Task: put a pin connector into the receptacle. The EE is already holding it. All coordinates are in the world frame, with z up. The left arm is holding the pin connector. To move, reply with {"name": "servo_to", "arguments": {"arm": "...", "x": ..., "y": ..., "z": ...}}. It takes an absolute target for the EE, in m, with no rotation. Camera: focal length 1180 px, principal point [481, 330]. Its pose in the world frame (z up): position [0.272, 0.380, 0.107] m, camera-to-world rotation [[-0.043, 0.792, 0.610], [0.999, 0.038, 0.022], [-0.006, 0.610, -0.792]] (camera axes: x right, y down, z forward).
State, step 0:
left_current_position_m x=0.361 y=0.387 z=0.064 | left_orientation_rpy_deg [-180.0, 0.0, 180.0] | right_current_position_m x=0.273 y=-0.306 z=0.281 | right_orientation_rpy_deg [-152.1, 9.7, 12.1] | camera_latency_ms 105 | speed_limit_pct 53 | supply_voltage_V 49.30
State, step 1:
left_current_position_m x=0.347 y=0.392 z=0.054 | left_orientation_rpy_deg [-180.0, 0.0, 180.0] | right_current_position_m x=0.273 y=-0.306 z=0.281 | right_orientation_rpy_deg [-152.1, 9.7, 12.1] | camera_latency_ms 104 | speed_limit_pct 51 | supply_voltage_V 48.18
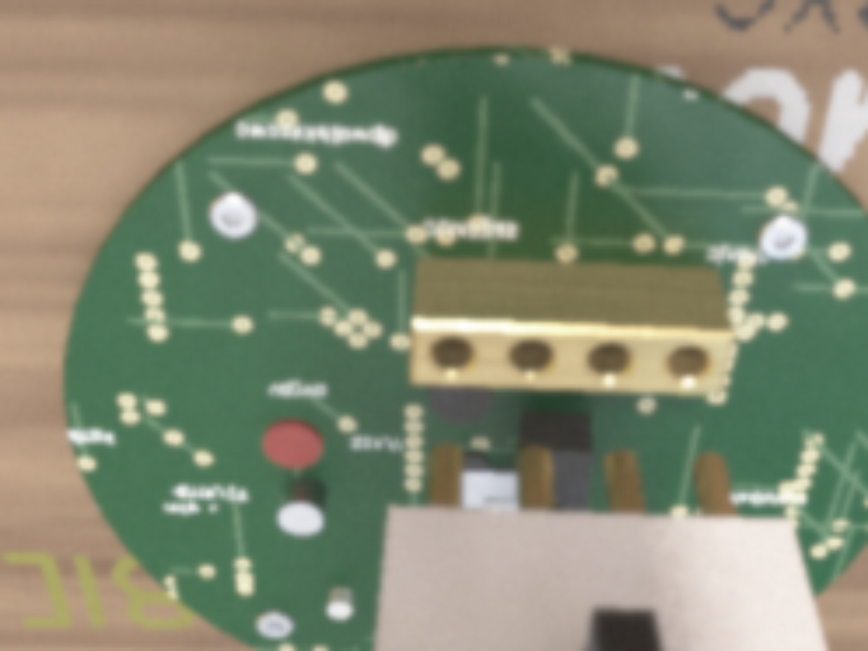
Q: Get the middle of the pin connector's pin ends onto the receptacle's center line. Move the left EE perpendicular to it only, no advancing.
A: {"name": "servo_to", "arguments": {"arm": "left", "x": 0.347, "y": 0.392, "z": 0.054}}

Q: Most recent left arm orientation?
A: [-180.0, 0.0, 180.0]

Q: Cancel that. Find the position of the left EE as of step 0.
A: x=0.361 y=0.387 z=0.064

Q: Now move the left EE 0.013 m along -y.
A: {"name": "servo_to", "arguments": {"arm": "left", "x": 0.347, "y": 0.379, "z": 0.054}}
